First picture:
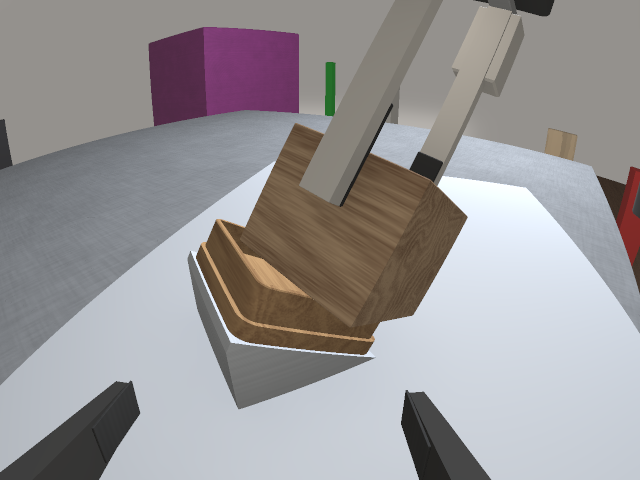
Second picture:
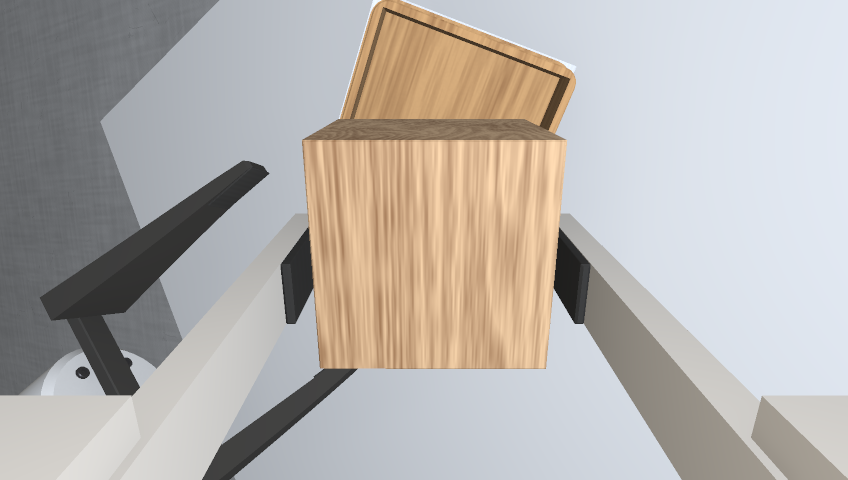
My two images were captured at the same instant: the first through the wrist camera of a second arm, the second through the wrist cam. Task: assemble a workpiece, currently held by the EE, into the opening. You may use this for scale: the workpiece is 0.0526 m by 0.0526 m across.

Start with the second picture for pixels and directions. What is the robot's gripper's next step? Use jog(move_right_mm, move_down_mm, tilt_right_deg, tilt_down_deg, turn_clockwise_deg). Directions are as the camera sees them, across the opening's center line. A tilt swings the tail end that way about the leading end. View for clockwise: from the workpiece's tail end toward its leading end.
jog(3.8, -20.0, 0, 0, 19)
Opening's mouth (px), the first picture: (298, 263)
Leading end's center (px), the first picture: (332, 281)
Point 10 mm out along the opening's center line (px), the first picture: (308, 242)
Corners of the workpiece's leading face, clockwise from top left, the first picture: (239, 240), (321, 253), (412, 316), (350, 328)
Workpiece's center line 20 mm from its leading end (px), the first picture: (357, 233)
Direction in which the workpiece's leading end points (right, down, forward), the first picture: [-0.44, 0.87, 0.20]
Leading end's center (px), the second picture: (431, 208)
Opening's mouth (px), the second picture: (444, 139)
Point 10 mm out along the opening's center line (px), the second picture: (445, 144)
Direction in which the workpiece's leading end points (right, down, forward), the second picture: [0.00, -0.32, 0.95]
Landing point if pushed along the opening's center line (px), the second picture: (430, 205)
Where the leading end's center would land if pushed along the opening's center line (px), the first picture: (327, 289)
